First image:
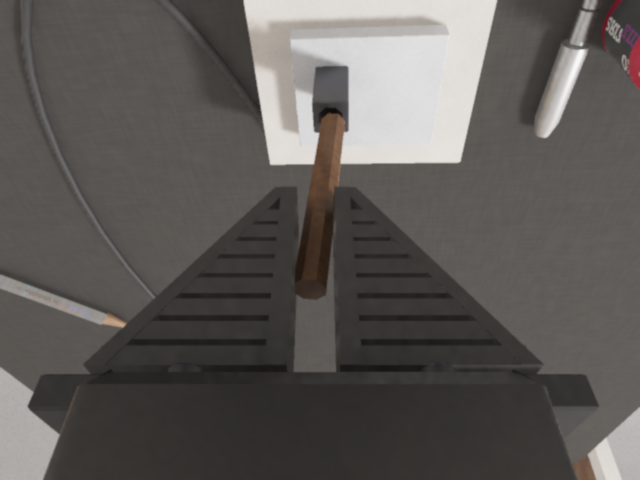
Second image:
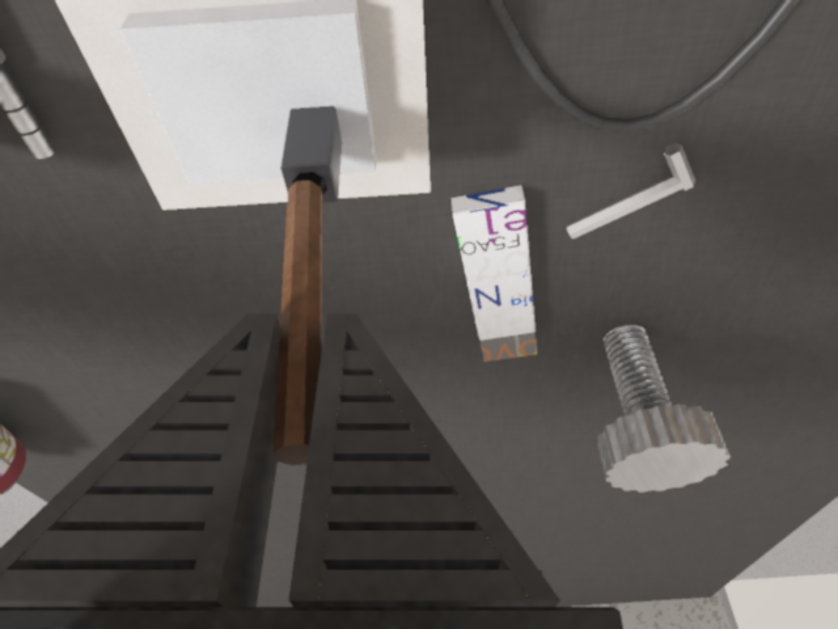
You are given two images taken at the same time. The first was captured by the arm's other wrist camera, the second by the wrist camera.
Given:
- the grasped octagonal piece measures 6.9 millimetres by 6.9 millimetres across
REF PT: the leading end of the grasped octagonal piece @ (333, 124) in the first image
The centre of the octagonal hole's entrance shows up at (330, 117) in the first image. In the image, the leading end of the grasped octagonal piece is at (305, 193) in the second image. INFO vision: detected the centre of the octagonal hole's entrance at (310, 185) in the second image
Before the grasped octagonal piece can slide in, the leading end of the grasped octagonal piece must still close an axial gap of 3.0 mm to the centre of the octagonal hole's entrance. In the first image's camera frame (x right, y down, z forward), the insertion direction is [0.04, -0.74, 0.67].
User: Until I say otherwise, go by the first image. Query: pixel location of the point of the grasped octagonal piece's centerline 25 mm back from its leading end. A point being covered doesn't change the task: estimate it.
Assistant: (325, 179)
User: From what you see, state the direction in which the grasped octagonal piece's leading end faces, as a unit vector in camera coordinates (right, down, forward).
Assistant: [0.10, -0.74, 0.67]
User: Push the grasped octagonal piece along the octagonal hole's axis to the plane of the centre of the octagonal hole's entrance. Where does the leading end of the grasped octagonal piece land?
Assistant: (333, 118)
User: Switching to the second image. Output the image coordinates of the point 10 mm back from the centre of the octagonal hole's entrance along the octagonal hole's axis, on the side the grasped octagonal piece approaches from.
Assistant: (306, 217)
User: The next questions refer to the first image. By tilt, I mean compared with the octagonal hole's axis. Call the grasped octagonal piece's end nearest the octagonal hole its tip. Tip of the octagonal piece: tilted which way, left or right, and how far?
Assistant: 3.3° to the right
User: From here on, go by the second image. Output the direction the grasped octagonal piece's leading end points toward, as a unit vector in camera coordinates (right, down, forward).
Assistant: [-0.10, -0.78, 0.62]
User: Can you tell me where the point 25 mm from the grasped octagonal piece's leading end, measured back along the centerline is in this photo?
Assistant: (302, 281)
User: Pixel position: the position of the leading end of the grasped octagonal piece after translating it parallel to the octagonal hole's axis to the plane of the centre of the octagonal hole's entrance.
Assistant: (306, 184)
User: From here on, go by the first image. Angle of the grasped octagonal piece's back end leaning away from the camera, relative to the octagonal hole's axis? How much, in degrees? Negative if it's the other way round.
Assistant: +0.2
